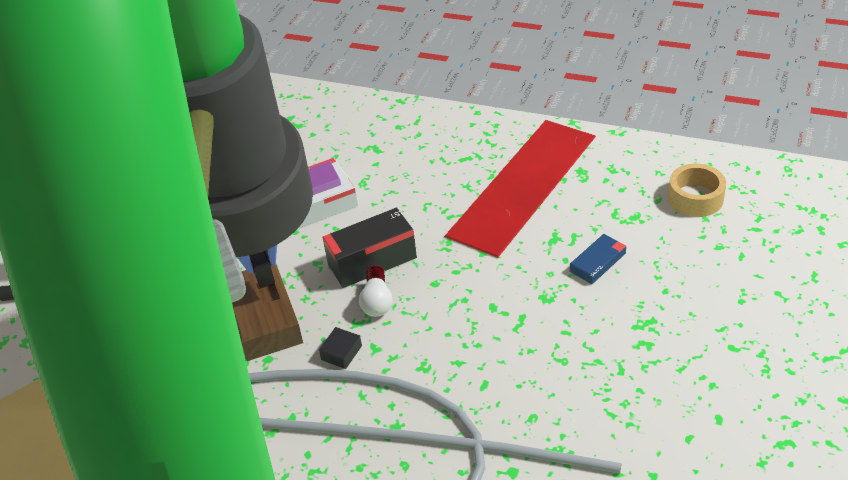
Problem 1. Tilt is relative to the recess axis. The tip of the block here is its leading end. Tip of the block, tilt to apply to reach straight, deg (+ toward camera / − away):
7°
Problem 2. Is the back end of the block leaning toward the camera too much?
Yes
